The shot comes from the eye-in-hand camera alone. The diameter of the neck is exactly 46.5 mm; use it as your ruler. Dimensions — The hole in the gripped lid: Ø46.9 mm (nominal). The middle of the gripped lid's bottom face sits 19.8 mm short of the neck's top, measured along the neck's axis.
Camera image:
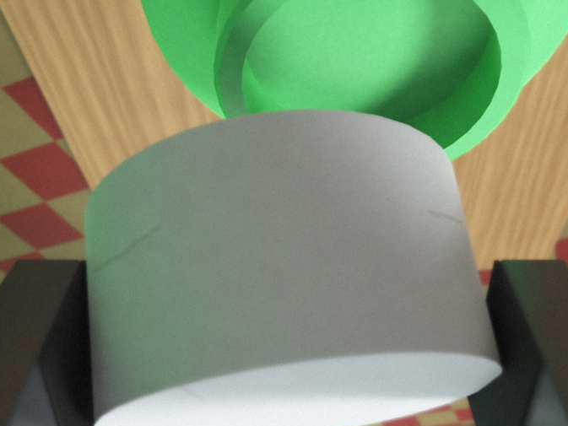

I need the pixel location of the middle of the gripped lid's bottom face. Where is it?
[271, 215]
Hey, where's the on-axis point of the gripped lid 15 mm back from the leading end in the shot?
[286, 315]
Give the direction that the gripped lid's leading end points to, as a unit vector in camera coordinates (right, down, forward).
[-0.14, -0.94, 0.32]
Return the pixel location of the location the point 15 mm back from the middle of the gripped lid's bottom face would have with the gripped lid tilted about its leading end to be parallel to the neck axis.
[270, 308]
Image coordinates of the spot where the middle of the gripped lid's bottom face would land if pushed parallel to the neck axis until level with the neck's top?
[273, 113]
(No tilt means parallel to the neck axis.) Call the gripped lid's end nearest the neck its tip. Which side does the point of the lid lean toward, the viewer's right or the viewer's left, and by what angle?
The viewer's left, 7°
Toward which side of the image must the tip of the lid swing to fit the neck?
Right
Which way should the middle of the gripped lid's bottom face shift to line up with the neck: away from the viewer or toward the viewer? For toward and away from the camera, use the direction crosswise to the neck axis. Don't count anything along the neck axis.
toward
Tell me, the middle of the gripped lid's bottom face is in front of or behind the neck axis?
behind
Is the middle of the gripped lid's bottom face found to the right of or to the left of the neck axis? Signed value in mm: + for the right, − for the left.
-14.7
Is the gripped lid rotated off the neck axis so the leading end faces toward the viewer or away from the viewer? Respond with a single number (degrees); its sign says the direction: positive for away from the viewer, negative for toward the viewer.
-12
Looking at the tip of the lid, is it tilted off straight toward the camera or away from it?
Toward
